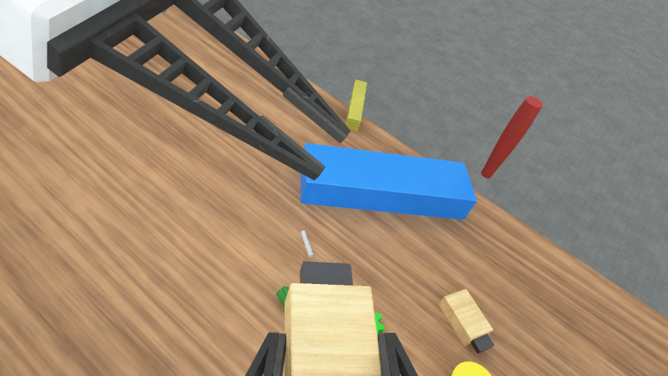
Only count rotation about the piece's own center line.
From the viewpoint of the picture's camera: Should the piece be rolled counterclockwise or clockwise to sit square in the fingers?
counterclockwise
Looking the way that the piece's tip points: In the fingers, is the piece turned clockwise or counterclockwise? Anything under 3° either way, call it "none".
clockwise
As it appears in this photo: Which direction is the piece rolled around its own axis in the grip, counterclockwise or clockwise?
clockwise
